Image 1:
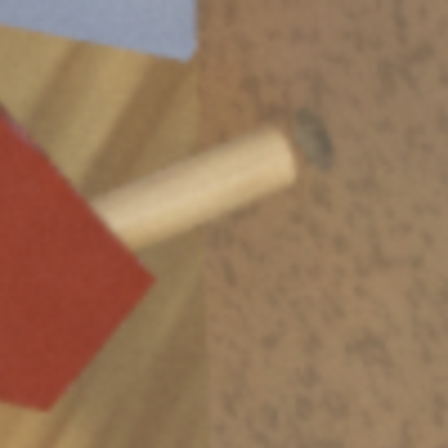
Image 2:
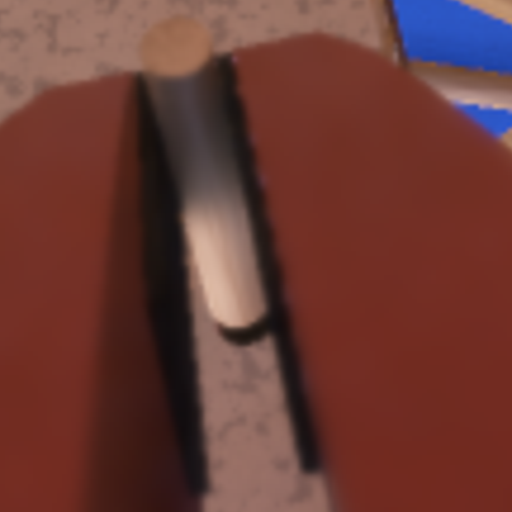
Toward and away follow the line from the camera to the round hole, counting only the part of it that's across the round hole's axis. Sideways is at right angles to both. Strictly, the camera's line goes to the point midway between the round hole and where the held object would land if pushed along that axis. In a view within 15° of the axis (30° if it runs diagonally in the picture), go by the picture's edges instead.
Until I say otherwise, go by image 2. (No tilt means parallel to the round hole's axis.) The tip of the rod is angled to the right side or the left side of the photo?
It is angled to the left side.
